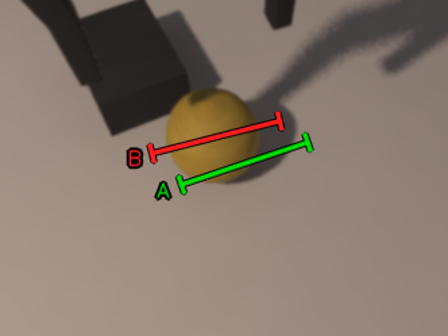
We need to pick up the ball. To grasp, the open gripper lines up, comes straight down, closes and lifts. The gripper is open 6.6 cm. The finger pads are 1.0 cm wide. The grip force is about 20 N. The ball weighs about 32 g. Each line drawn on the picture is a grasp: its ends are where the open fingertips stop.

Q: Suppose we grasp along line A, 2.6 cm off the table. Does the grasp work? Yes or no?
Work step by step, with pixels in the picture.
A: Open fingertips: [181, 184] and [307, 142]
Way in: clear.
The fingers overlap it by 1.3 cm from their tips.
They only catch its edge, so the first finger pushes it aside.
Answer: No
